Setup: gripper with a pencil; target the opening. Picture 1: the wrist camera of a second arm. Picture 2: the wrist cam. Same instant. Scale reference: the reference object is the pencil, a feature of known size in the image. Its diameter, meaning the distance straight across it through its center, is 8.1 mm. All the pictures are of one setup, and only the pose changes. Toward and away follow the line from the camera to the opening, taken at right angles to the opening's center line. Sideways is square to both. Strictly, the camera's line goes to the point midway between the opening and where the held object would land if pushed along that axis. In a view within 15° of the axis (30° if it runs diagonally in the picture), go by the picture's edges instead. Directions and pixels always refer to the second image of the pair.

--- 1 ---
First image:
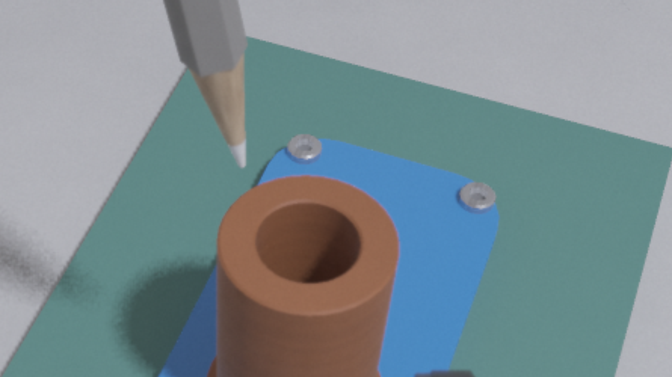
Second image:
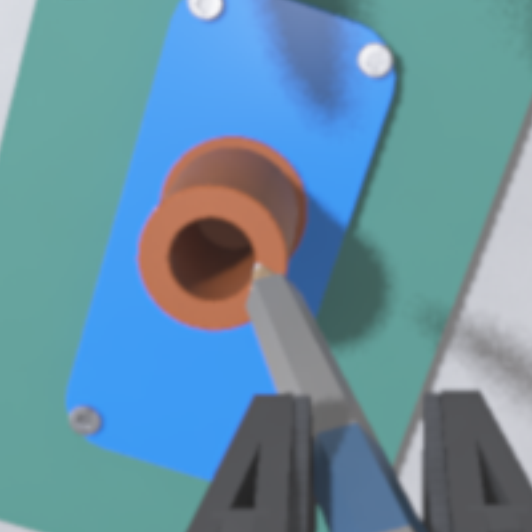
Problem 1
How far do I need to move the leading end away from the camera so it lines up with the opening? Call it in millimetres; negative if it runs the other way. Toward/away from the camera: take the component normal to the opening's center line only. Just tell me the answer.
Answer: 7.4
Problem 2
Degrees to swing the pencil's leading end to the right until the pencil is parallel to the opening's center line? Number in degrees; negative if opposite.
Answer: 10.0
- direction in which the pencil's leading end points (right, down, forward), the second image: [-0.17, -0.31, 0.94]

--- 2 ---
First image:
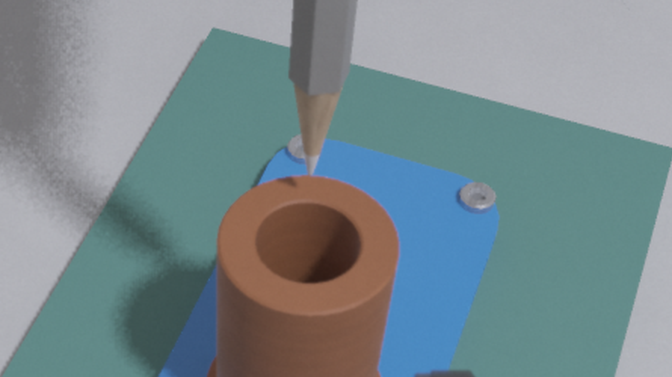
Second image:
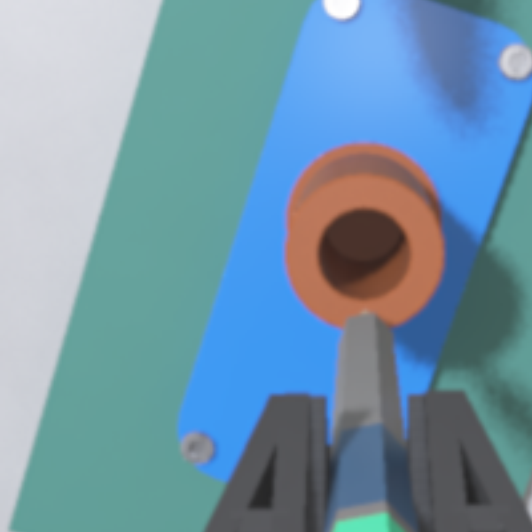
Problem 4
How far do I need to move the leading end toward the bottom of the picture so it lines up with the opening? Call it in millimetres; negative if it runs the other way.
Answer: -8.6
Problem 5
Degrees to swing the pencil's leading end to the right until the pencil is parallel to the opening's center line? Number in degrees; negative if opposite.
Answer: 0.0
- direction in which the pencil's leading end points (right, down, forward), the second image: [0.02, -0.21, 0.98]
